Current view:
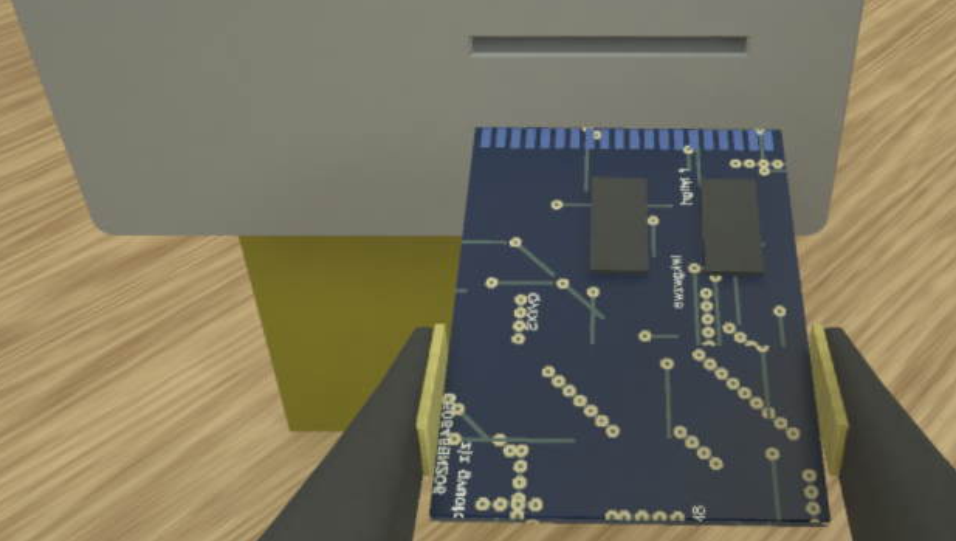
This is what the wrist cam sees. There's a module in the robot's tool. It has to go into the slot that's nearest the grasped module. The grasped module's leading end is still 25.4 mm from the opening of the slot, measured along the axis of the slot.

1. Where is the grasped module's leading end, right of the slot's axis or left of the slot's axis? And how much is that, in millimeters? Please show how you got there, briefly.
Leading end at (628, 131), slot at (609, 46)
Gap along the axis ≈ 25.4 mm
Pushed straight in, it lands at (624, 37)
Its miss has a component of 15.4 px right
Scale that way ≈ 6.43 px/mm
Offset = 15.4 / 6.43 = 2.4 mm
Answer: Right, 2.4 mm
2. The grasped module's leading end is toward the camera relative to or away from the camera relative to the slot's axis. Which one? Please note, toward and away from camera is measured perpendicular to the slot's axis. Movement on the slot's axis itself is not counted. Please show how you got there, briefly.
Leading end at (628, 131), slot at (609, 46)
Gap along the axis ≈ 25.4 mm
Pushed straight in, it lands at (624, 37)
Its miss has a component of 8.4 px toward the camera
Scale that way ≈ 5.62 px/mm
Offset = 8.4 / 5.62 = 1.5 mm
Answer: Toward
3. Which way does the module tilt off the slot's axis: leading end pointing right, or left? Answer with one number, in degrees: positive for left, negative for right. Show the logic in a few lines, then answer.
Leading end at (628, 131)
50 mm back along its center line: (629, 470)
If it were straight, that would be at (638, 413)
The difference has a component of 10.6 px left
At about 9.61 px/mm, that's 10.6 / 9.61 = 1.1 mm
Its tail end leans asin(1.1 / 50) = 1° that way, so its leading end points right
Answer: -1
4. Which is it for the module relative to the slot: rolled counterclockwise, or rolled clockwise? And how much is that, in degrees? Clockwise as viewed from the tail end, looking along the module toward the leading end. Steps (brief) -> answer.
Across its leading end, its midline runs from (477, 129) to (779, 132)
Matched to the slot, that would run from (477, 129) to (779, 132)
So it's rolled about 0°
Answer: 0 degrees
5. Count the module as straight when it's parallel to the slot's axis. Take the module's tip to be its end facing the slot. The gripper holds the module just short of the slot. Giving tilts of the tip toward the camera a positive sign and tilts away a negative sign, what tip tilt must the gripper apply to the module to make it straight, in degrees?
-12°
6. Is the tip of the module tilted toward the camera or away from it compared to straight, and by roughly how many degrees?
Toward the camera, 12°
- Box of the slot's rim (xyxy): [471, 38, 747, 54]
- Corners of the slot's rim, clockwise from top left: (471, 38), (747, 38), (745, 54), (472, 54)
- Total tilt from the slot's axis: 12 degrees
